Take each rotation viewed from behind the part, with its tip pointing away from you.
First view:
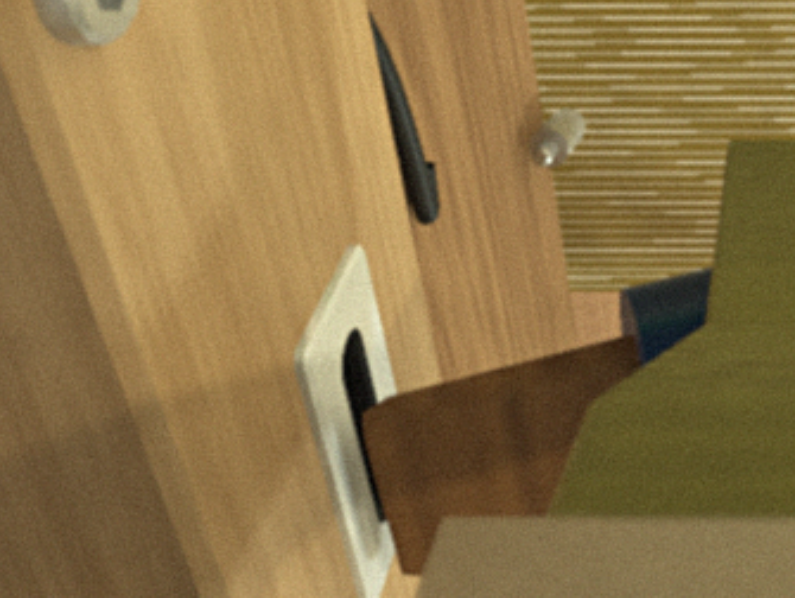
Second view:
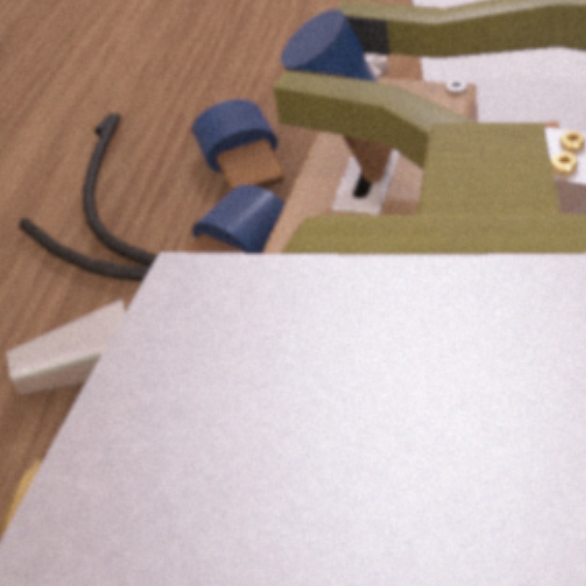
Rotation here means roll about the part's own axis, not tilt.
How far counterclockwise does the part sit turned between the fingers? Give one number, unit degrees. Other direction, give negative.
5
